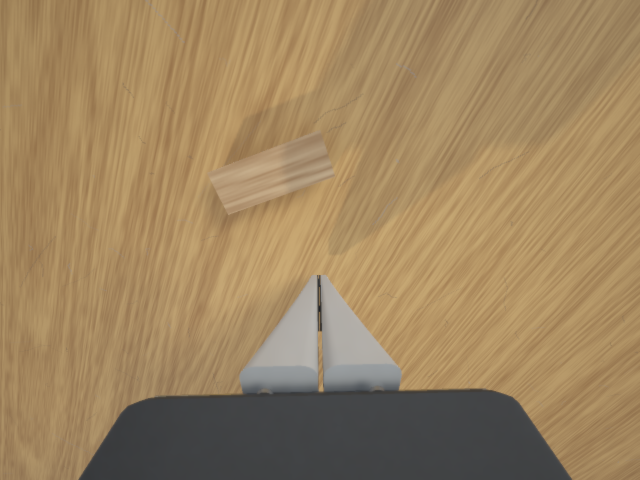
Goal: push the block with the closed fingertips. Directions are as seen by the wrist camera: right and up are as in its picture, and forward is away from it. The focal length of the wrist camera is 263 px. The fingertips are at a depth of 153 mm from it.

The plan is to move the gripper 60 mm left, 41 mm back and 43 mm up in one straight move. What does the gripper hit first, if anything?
Nothing

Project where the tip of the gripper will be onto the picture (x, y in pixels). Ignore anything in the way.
(177, 196)

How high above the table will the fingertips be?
36 mm

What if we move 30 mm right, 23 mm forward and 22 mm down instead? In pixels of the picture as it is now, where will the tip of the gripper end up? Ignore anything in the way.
(364, 309)

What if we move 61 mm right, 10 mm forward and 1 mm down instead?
(417, 280)

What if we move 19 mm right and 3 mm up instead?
(352, 275)
